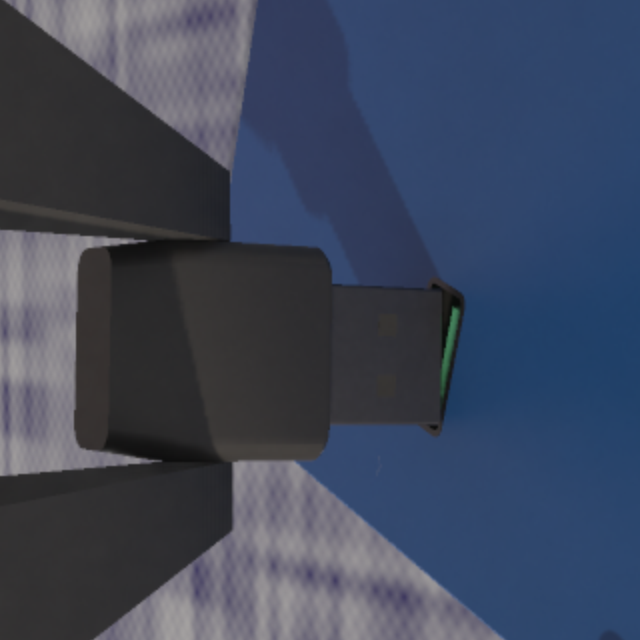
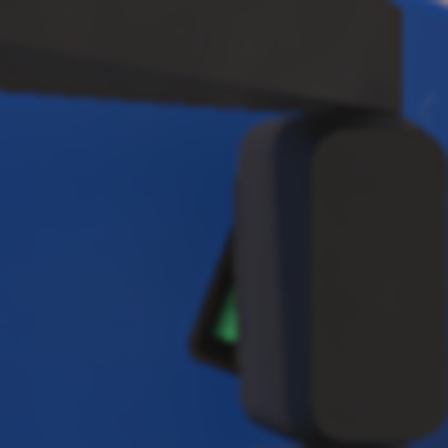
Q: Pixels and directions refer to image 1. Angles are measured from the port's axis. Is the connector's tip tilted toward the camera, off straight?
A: Yes.
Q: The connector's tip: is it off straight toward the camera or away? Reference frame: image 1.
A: Toward, by 2°.
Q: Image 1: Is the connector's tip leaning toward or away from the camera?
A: It's leaning toward the camera.
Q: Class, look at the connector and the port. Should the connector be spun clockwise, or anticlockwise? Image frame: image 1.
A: clockwise
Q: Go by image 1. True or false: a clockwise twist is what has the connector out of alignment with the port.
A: False
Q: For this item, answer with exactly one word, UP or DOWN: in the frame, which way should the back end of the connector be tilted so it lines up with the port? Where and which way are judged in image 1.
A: DOWN
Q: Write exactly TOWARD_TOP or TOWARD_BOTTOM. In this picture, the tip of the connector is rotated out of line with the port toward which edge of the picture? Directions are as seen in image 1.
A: TOWARD_BOTTOM
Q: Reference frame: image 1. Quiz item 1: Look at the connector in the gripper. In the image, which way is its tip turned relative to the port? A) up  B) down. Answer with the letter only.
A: B
